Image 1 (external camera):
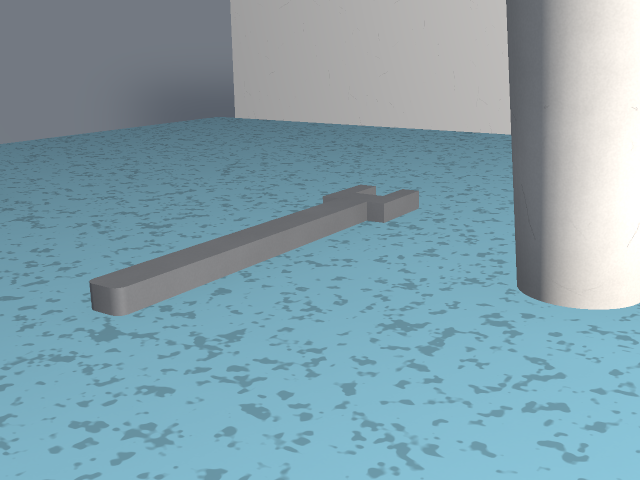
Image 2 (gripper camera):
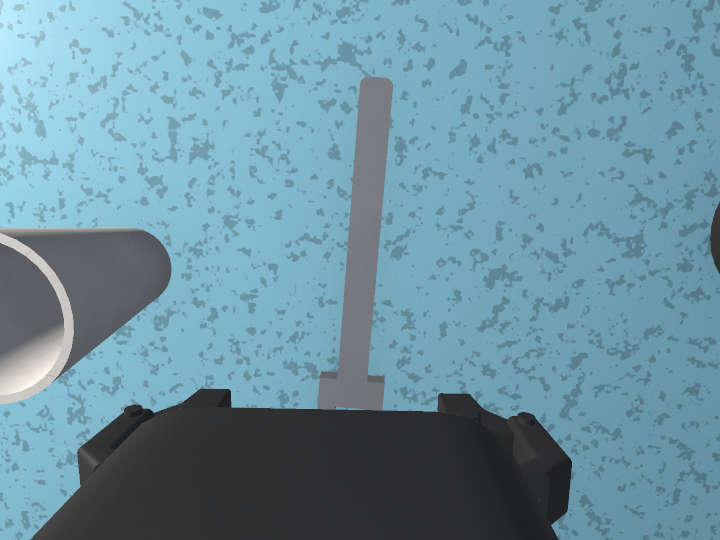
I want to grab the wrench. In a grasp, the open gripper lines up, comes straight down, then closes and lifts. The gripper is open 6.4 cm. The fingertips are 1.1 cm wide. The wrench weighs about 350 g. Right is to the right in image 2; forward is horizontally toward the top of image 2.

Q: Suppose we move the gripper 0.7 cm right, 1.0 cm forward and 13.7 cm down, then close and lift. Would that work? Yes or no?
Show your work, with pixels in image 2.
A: Open fingertips: (307, 284) and (417, 286)
Their height above the table: 0.6 cm
Way in: clear.
The fingers overlap it by 0.4 cm from their tips.
Width at the pads: 1.8 cm
Once gripped, the pads press on it head-on.
Weight: about 350 g
Center of mass: (359, 287), 0.2 cm horizontally from the middle of where it's gripped
The pads can hold that.
Answer: Yes

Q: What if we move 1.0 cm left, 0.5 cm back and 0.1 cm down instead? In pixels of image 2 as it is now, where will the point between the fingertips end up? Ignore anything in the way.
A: (303, 423)

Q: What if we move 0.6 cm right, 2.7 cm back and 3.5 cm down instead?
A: (355, 432)

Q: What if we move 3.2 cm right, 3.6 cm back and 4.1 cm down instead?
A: (422, 446)
